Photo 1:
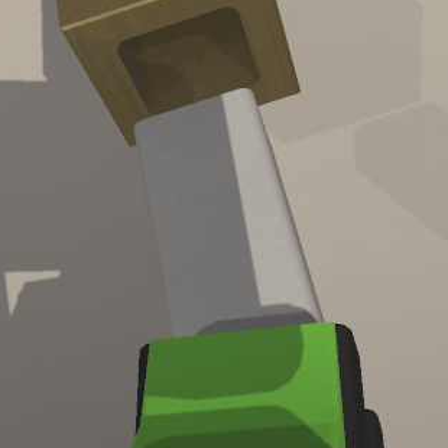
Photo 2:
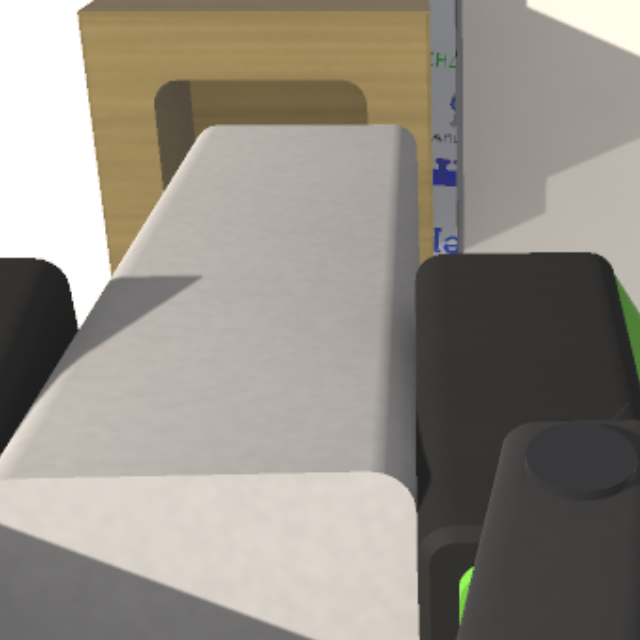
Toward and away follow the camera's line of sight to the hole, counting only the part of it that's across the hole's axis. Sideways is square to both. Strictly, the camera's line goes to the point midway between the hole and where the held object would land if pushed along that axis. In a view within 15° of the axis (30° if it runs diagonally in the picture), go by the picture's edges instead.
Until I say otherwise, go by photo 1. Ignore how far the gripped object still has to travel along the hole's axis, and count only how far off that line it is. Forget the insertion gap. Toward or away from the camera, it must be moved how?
Toward the camera
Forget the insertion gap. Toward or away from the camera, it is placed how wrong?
Too far away from the camera
